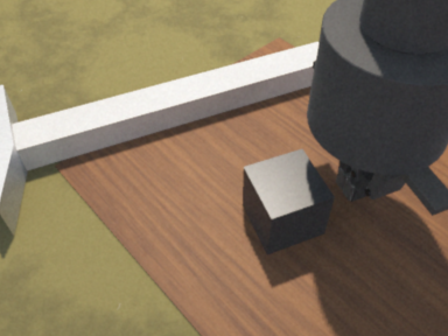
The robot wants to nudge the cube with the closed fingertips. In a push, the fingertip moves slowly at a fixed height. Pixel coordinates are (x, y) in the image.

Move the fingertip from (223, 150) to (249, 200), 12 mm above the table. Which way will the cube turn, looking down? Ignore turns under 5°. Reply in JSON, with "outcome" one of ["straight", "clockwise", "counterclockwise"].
{"outcome": "counterclockwise"}
